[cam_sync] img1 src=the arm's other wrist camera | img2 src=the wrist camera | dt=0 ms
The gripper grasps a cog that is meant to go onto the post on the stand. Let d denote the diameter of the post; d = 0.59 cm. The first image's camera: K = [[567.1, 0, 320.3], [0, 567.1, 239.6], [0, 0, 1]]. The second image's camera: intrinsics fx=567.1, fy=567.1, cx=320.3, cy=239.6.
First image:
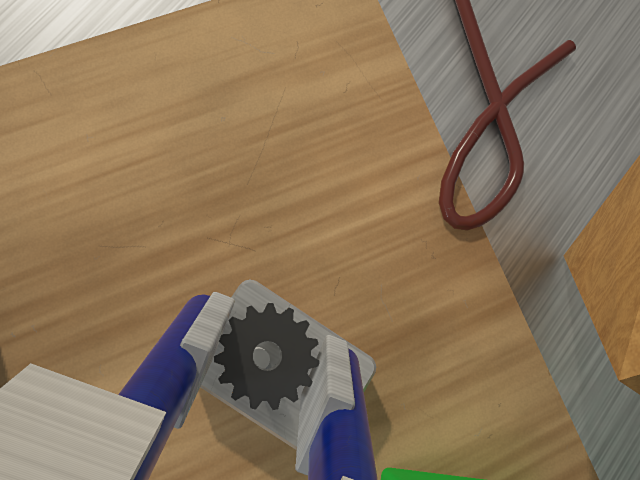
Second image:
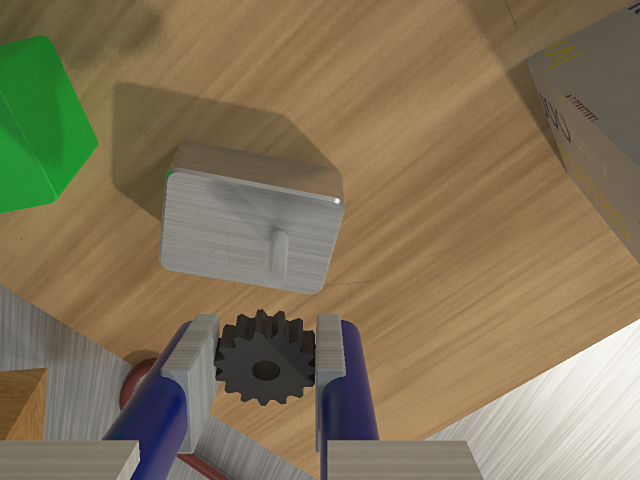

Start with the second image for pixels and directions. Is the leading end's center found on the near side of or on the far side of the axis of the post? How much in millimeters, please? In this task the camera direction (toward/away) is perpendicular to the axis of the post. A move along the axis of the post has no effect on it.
2.4 mm to the far side
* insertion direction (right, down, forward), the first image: [-0.14, 0.16, 0.98]
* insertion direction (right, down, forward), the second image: [0.00, -0.56, 0.83]
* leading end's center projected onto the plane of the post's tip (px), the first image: [262, 351]
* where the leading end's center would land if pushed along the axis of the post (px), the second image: [274, 286]
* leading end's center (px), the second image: [268, 347]
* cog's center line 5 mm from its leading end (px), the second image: [266, 363]
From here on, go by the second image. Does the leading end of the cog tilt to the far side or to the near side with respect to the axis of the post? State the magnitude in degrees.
0°
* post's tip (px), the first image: [259, 359]
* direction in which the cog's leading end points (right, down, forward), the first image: [-0.13, 0.16, 0.98]
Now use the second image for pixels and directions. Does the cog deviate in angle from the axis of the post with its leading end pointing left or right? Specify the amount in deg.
1° left
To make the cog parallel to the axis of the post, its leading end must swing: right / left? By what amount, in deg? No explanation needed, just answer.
1° right
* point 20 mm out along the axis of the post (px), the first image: [261, 363]
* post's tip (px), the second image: [274, 279]
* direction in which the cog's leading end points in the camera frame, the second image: [-0.01, -0.56, 0.83]
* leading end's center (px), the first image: [266, 354]
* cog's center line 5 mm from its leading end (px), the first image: [267, 355]
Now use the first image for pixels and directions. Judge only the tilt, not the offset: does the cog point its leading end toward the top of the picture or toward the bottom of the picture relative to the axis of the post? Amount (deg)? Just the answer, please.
0°
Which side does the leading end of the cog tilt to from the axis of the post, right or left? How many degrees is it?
0°
